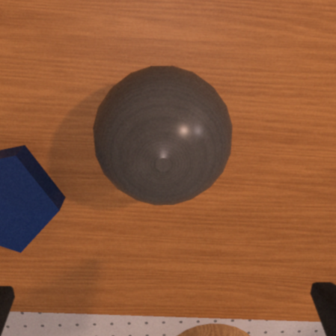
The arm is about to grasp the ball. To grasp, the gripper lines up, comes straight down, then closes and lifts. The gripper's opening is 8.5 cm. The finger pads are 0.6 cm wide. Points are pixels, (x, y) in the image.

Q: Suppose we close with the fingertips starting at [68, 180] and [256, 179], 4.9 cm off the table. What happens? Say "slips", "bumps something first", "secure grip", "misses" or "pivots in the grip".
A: slips
